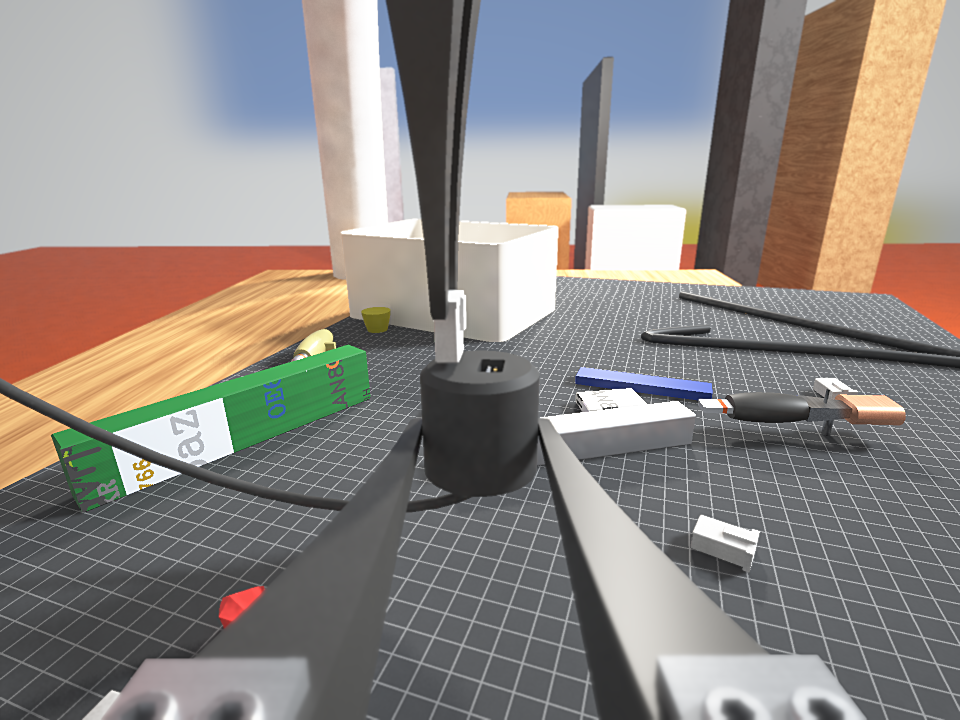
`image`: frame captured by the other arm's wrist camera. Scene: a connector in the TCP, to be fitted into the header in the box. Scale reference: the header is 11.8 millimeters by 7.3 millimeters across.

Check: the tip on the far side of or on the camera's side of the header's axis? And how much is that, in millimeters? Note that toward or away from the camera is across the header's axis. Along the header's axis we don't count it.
far side, 2 mm
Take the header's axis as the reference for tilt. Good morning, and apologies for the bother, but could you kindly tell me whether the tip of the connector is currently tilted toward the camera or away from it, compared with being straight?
Away
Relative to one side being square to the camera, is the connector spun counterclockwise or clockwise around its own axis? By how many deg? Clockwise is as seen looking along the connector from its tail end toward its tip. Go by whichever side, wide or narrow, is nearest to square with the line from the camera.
clockwise, 10°
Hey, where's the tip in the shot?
[449, 356]
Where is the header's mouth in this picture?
[491, 365]
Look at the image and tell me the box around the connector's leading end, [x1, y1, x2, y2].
[435, 349, 463, 363]
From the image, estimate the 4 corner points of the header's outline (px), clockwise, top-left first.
[481, 359], [505, 359], [502, 372], [476, 371]
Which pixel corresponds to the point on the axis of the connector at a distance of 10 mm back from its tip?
[448, 322]
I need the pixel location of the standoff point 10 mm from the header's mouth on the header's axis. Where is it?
[491, 331]
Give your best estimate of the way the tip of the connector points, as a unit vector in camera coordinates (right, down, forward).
[0.02, 0.94, 0.35]
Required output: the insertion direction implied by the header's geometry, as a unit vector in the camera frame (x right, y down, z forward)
[0.01, 0.95, 0.30]
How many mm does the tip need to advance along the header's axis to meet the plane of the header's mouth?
2 mm
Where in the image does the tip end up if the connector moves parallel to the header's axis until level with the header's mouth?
[450, 363]
